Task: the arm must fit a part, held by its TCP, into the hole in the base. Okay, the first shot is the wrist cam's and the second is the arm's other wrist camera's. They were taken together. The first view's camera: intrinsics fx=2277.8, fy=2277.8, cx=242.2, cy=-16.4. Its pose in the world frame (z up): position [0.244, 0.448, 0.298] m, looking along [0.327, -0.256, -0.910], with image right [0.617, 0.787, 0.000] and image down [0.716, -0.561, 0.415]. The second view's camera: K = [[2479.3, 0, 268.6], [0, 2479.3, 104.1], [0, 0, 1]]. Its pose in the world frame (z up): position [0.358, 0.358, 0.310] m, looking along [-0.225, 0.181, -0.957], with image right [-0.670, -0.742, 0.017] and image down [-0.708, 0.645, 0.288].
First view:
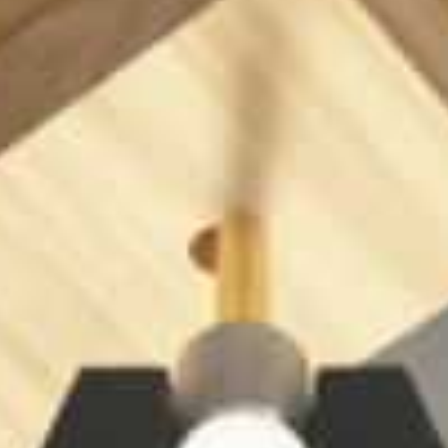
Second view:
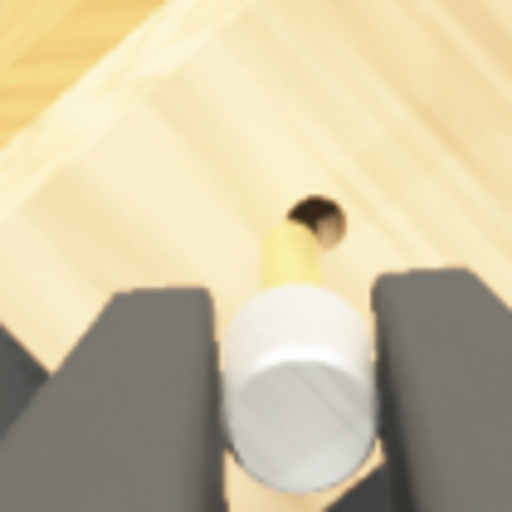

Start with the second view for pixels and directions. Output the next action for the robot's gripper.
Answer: Shift the part 1.9 mm right and 1.6 mm closer to the camera. Then push it straight in.
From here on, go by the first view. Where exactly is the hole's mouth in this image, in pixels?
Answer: (217, 250)
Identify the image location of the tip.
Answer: (242, 234)
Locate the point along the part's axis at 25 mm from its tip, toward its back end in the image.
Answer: (242, 434)
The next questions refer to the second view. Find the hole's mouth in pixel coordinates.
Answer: (316, 225)
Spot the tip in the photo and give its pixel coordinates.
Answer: (289, 250)
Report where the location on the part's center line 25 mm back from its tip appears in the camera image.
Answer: (300, 398)
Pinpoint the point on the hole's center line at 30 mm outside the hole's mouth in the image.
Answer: (334, 403)
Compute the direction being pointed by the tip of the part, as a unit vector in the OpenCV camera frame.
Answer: [-0.02, -0.29, 0.96]
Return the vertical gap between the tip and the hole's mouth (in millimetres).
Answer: 0.3 mm
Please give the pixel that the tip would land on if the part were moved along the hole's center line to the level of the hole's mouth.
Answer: (289, 248)
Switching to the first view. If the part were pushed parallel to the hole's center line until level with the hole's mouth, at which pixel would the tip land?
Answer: (242, 232)
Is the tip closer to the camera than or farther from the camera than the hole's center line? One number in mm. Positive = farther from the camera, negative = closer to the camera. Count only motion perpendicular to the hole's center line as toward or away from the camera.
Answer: -1.6
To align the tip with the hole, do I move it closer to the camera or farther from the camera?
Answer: farther
